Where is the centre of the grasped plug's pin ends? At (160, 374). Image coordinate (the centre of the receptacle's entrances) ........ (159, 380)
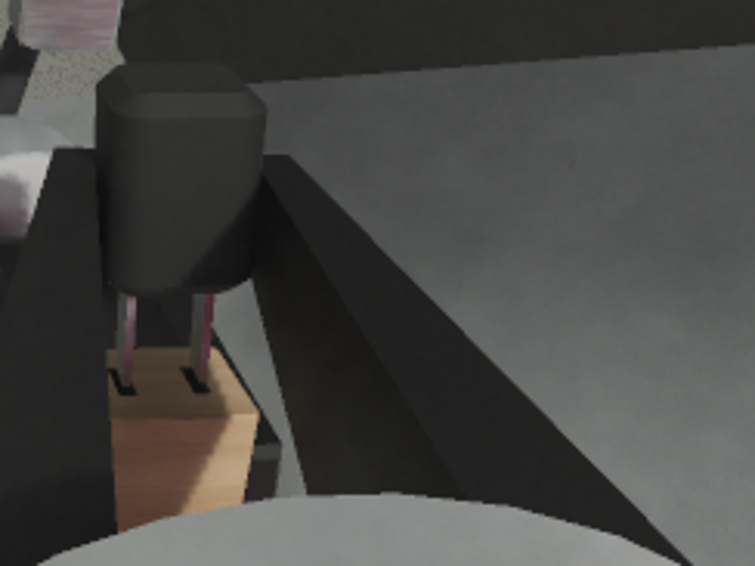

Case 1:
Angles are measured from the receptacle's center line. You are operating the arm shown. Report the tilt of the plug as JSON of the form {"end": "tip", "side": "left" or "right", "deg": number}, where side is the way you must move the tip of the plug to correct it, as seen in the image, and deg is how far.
{"end": "tip", "side": "left", "deg": 4}
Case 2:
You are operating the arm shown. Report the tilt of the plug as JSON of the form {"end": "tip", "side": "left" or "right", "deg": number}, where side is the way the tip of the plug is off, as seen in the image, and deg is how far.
{"end": "tip", "side": "right", "deg": 4}
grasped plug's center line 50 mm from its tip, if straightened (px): (206, 86)
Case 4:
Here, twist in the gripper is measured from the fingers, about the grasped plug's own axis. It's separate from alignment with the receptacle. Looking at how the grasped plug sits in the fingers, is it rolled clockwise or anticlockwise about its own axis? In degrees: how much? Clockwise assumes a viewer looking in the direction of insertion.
anticlockwise, 9°
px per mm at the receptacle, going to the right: 6.1
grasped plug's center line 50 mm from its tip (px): (180, 86)
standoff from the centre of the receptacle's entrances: 1.2 mm
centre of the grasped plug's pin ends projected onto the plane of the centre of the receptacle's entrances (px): (159, 381)
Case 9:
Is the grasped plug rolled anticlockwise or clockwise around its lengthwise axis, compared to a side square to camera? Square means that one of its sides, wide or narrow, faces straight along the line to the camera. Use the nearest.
anticlockwise
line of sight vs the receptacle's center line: 59°
